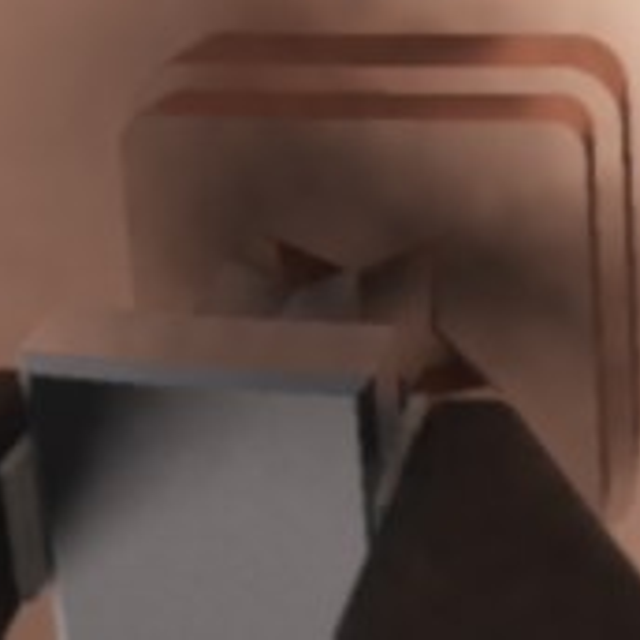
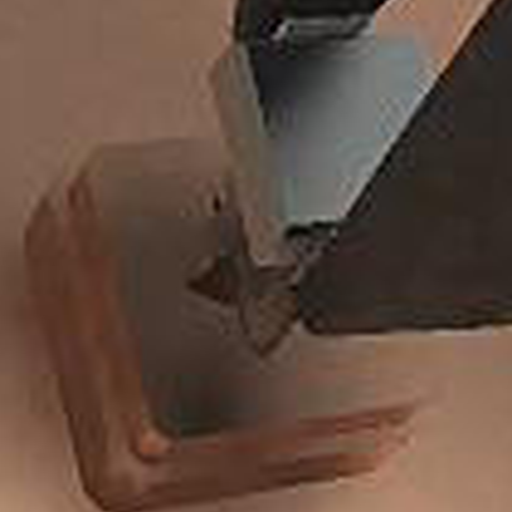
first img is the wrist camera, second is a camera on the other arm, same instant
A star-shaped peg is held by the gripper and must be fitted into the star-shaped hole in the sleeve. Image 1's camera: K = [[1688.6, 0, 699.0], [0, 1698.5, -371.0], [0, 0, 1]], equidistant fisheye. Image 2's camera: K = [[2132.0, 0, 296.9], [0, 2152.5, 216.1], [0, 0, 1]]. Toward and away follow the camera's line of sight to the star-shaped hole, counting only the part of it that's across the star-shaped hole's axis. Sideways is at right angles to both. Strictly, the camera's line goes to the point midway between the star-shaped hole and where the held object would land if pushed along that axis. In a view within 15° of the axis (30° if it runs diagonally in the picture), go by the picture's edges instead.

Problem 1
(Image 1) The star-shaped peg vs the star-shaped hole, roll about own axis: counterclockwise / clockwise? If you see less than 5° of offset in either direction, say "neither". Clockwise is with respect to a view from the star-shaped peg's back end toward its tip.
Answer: neither

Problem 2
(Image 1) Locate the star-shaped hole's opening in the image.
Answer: (359, 350)

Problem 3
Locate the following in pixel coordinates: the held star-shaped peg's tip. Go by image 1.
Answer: (300, 347)

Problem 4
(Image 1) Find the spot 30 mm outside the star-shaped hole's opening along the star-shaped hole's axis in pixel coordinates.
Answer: (255, 543)

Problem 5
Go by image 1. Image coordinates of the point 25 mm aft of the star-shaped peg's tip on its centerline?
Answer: (217, 505)

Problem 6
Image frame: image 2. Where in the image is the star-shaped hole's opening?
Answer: (267, 272)

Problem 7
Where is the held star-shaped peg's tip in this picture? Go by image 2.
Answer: (260, 234)

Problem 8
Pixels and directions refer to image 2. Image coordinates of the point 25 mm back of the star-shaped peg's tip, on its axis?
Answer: (342, 141)

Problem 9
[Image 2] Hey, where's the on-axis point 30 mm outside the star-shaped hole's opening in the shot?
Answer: (369, 152)

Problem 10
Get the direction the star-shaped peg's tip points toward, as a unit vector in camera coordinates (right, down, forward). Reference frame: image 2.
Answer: [-0.34, 0.38, 0.86]

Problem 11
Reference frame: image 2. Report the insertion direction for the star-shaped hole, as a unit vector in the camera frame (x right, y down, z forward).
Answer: [-0.35, 0.41, 0.84]

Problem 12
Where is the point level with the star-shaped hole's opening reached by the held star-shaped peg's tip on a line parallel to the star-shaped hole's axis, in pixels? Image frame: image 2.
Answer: (259, 235)

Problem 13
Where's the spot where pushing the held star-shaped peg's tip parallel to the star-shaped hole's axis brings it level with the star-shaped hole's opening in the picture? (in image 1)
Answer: (301, 345)
